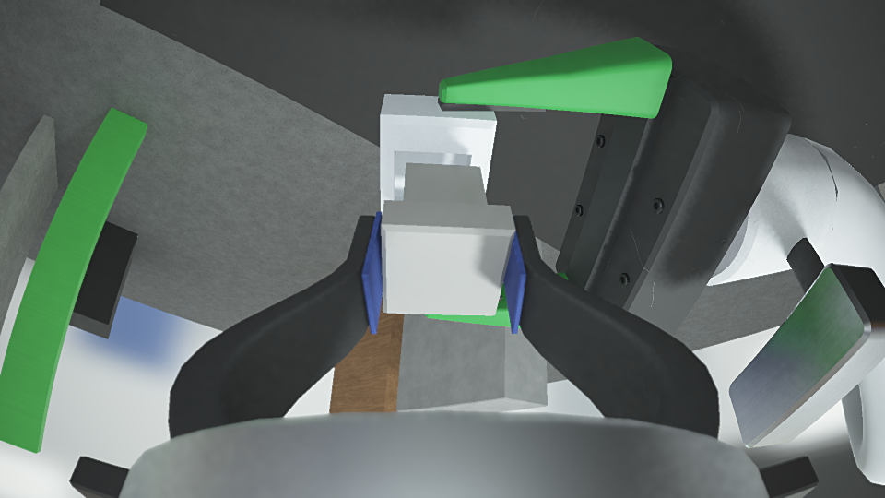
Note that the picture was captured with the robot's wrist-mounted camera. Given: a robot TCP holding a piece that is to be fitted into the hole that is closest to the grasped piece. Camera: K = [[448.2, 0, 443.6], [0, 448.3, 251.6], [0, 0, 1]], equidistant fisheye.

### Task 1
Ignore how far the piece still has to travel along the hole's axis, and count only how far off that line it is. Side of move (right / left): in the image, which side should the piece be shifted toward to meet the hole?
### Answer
Left
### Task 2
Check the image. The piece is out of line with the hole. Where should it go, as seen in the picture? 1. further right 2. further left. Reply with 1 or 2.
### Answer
2
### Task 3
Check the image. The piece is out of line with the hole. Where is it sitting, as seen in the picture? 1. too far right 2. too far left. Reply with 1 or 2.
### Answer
1
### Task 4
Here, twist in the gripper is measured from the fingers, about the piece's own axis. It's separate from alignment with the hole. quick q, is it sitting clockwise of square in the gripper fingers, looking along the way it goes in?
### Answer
yes
